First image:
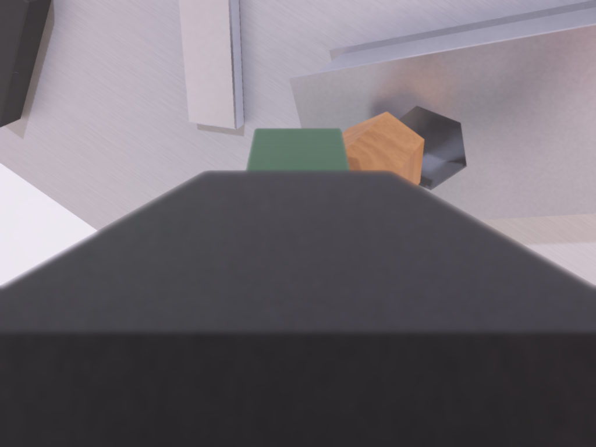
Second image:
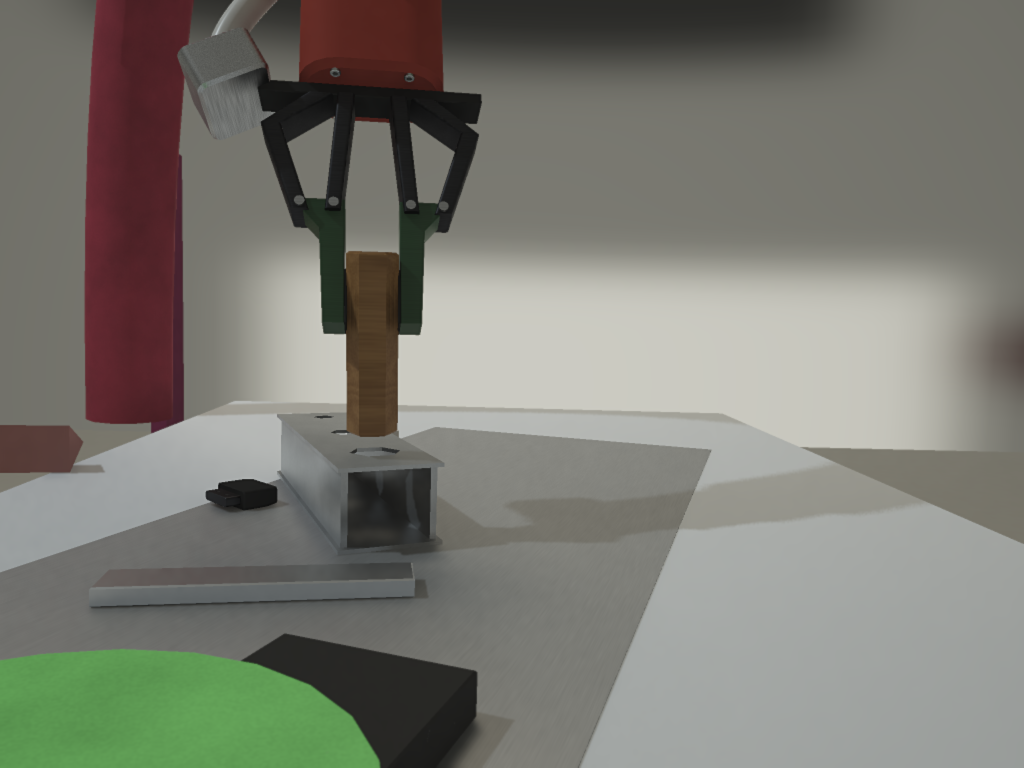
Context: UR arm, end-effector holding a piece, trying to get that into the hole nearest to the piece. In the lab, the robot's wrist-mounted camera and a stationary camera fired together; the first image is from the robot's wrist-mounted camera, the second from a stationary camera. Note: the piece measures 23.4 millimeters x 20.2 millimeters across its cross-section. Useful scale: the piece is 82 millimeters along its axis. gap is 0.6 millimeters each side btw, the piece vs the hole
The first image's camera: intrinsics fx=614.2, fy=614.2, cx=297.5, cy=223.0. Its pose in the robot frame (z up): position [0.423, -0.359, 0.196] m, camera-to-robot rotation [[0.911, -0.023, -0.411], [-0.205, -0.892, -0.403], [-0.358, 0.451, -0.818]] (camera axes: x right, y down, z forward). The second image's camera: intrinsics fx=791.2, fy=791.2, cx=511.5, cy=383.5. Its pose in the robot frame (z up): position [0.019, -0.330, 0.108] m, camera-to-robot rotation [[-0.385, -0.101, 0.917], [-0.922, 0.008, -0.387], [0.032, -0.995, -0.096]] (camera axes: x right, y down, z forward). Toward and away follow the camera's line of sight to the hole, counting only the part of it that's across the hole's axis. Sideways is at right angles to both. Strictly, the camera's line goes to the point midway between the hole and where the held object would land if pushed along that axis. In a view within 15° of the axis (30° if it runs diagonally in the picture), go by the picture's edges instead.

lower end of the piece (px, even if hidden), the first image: [385, 153]
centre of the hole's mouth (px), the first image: [424, 149]
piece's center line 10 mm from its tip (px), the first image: [373, 167]
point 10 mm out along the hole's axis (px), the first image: [416, 162]
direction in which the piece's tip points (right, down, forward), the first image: [0.42, -0.43, 0.80]
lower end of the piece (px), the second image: [372, 432]
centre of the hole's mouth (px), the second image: [375, 451]
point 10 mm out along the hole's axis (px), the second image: [375, 430]
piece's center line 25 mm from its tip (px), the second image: [372, 378]
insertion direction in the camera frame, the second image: [-0.03, 0.99, 0.10]
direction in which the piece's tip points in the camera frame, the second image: [-0.03, 0.99, 0.16]
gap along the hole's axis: 10.6 mm
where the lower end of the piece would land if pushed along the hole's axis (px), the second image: [371, 454]
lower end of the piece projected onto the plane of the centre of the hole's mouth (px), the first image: [394, 139]
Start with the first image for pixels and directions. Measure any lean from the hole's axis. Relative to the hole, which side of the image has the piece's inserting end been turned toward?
Right
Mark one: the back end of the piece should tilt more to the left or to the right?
right
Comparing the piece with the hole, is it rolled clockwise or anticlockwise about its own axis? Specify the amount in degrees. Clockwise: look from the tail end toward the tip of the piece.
14° clockwise
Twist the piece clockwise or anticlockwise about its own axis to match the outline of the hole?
anticlockwise
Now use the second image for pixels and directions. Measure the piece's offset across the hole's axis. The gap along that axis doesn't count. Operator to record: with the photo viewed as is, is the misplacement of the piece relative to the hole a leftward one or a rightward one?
Leftward
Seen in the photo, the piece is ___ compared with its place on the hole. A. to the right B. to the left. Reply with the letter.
B
